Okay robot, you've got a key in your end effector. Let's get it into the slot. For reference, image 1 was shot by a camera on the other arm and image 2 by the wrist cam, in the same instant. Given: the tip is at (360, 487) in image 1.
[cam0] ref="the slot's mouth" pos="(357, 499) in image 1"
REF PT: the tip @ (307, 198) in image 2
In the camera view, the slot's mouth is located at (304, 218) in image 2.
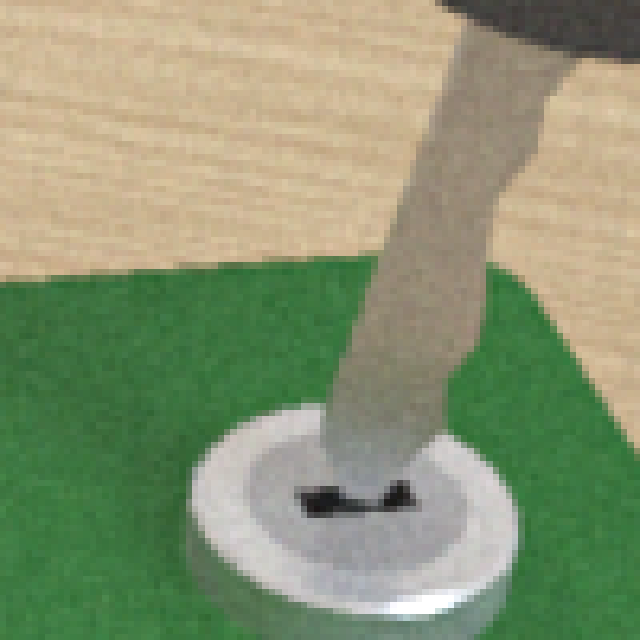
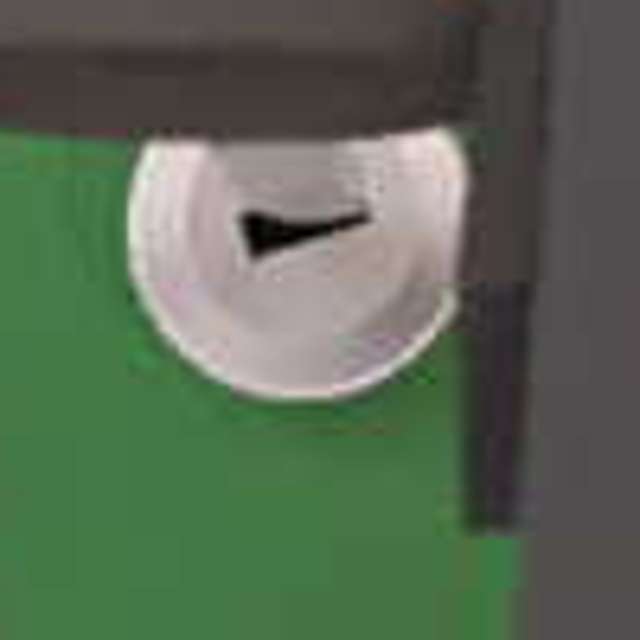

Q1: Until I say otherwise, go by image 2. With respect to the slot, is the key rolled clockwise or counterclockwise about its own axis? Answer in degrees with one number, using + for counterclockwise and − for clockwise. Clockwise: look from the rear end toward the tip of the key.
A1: -19
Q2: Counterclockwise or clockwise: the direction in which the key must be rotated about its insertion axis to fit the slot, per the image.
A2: counterclockwise
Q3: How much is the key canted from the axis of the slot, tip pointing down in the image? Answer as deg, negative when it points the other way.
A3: 0
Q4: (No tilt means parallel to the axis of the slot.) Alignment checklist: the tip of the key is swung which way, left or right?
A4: right
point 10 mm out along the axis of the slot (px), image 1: (382, 346)
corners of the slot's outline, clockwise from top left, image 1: (293, 490), (406, 480), (421, 508), (306, 520)
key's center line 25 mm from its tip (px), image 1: (513, 88)
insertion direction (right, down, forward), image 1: [-0.02, 0.75, 0.66]
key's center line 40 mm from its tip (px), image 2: (187, 52)
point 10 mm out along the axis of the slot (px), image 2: (316, 191)
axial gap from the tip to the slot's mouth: 0.15 cm
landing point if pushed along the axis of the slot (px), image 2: (305, 202)
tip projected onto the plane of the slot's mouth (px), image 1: (356, 509)
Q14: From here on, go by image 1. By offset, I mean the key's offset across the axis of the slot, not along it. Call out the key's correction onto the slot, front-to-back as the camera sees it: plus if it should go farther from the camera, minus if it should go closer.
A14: +0.8 mm
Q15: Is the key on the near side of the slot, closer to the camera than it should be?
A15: Yes
